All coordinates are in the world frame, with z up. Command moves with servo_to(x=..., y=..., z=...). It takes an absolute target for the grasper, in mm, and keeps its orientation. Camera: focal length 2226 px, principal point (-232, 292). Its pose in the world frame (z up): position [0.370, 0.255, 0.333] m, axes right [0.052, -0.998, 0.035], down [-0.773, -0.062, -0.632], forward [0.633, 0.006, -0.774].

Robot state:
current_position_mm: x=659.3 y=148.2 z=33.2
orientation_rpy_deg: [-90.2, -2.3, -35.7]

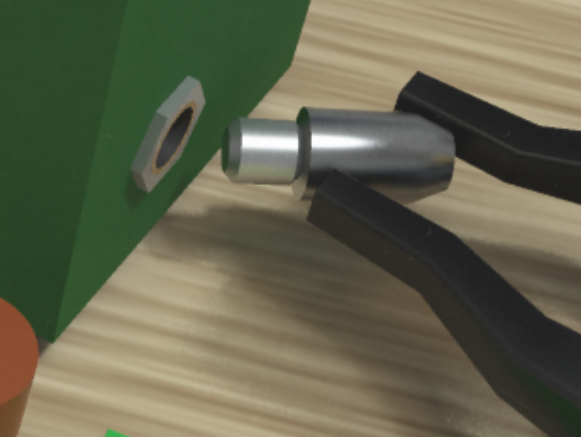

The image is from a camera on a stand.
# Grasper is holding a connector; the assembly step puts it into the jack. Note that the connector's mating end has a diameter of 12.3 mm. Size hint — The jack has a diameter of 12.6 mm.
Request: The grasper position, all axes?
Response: x=659.3 y=148.2 z=33.2
